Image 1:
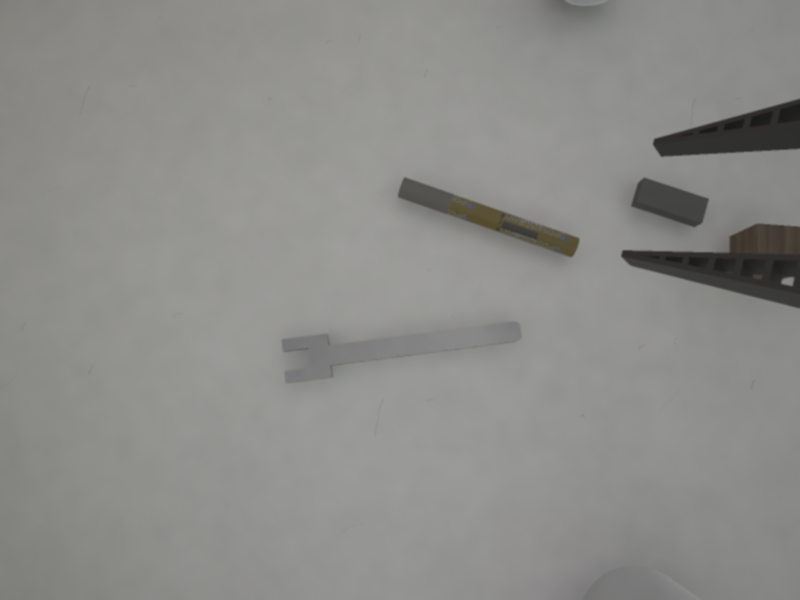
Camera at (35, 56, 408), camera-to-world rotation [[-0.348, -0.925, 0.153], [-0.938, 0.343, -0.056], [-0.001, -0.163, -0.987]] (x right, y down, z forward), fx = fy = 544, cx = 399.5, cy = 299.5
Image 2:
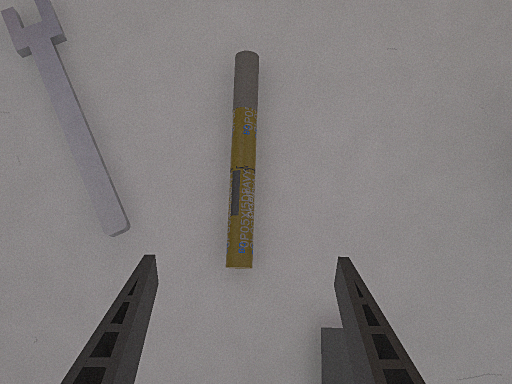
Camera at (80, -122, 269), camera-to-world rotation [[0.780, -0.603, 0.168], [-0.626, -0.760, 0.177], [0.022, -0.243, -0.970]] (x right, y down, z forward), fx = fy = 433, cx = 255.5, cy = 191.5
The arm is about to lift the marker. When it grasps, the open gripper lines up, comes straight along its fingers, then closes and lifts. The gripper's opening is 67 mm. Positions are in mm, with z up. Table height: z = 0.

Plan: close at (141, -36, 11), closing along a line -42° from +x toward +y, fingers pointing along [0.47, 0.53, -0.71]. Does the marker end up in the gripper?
Yes
